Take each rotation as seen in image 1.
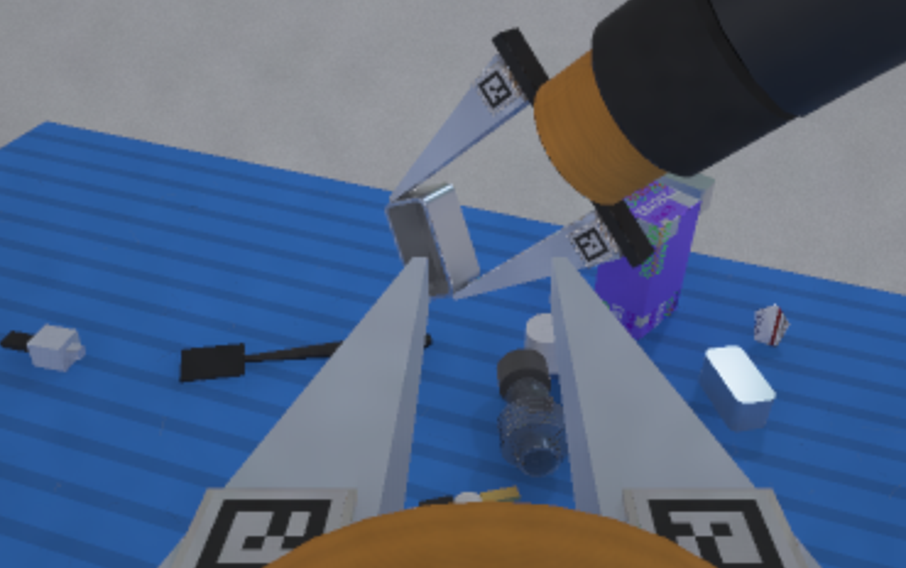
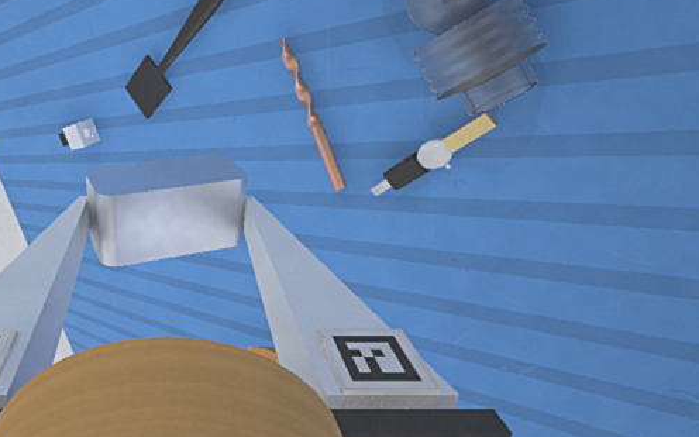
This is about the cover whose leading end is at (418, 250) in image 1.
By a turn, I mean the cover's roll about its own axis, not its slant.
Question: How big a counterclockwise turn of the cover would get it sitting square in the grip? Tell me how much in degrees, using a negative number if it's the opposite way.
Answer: 19
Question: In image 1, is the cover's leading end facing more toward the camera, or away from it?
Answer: toward
